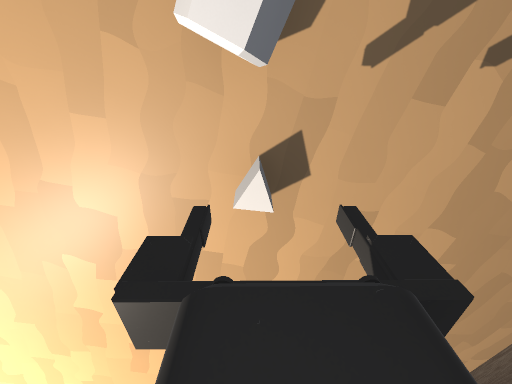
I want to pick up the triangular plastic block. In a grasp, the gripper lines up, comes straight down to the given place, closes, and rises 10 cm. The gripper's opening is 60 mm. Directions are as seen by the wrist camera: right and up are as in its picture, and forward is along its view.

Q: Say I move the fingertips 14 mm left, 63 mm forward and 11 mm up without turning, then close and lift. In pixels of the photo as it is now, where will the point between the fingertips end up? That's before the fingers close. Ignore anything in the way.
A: (249, 191)

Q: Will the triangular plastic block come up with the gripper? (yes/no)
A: yes

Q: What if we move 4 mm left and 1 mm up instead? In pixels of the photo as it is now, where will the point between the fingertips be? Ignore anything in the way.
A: (265, 210)
